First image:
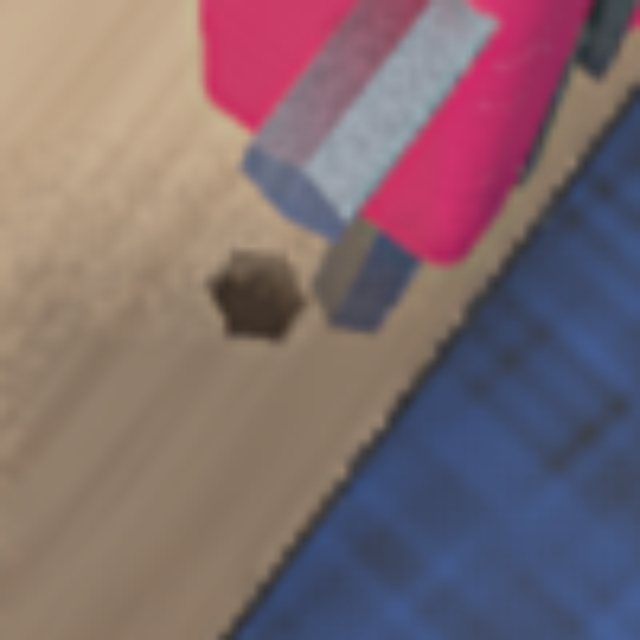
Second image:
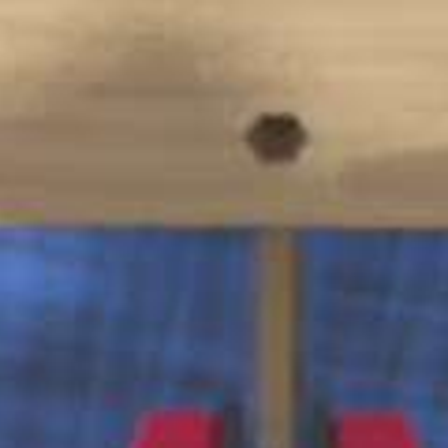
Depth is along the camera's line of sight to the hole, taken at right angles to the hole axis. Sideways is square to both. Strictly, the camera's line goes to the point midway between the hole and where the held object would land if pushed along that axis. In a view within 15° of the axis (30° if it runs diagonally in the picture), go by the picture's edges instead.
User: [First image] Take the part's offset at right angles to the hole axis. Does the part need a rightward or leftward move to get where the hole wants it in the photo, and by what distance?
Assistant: Leftward, 5 mm
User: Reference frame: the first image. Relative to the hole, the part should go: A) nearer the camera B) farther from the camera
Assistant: B
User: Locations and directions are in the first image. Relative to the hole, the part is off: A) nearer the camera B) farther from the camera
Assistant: A
